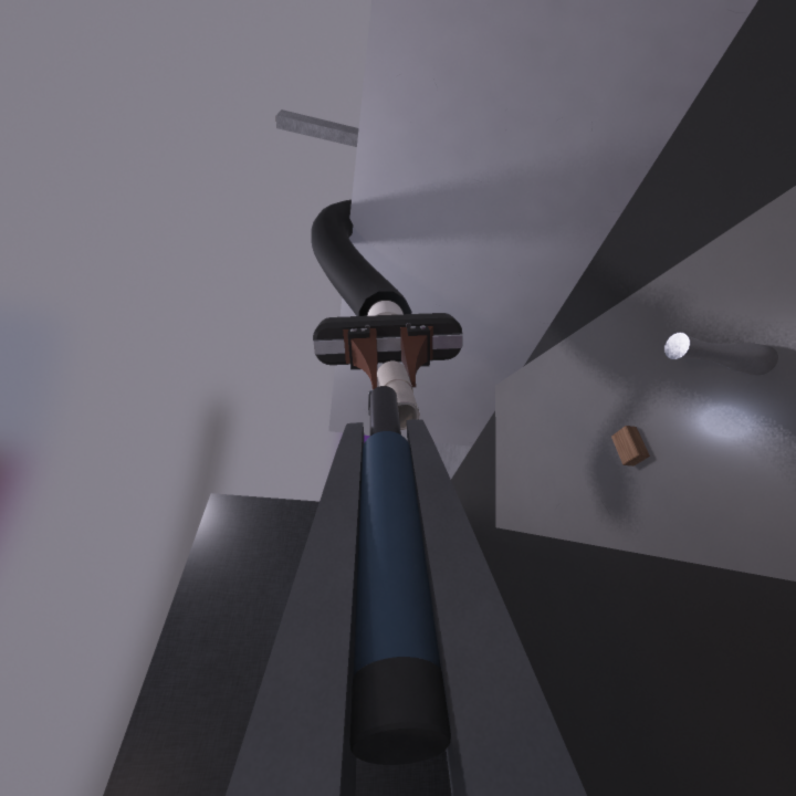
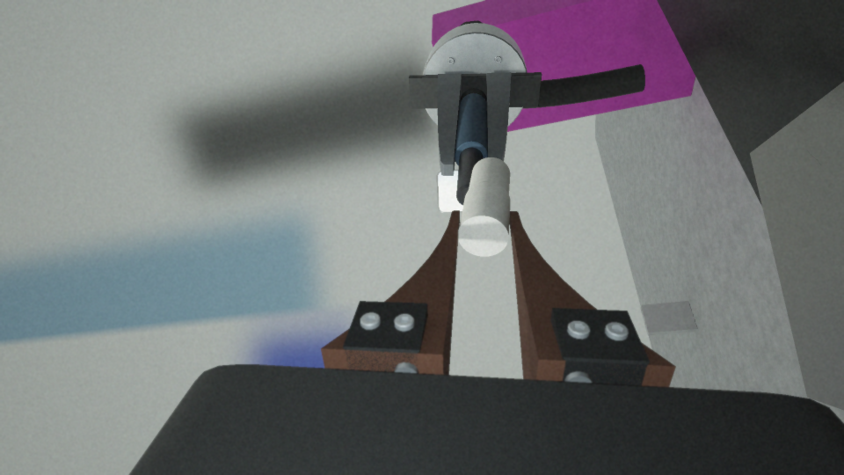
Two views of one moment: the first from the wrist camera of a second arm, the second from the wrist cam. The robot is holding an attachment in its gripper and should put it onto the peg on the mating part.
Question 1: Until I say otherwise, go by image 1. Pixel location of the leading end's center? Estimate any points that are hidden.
(403, 416)
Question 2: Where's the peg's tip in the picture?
(383, 396)
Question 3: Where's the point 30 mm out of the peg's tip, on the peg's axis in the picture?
(382, 369)
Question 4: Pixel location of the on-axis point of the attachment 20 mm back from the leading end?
(398, 397)
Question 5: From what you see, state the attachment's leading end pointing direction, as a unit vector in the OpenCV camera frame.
[0.14, 0.50, -0.86]
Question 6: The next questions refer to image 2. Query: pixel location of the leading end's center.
(491, 174)
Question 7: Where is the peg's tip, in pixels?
(469, 197)
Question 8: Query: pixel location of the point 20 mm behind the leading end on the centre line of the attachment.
(488, 197)
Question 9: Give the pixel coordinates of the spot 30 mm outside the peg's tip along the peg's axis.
(468, 234)
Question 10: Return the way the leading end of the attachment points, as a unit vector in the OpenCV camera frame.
[0.18, -0.60, 0.78]
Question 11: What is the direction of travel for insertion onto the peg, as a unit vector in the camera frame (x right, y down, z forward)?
[0.11, -0.60, 0.79]
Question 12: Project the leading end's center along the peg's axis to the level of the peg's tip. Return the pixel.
(491, 173)
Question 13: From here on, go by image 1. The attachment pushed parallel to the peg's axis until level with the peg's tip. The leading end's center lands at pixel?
(403, 417)
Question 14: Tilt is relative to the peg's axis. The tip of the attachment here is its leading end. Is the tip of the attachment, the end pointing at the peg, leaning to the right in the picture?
Yes
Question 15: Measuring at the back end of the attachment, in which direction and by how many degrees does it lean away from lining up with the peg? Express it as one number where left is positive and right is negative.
+5°
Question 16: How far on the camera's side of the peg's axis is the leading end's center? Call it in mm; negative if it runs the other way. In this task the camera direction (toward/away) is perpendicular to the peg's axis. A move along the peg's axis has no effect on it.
-13.5
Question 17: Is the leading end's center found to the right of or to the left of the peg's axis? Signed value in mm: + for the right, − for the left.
9.1
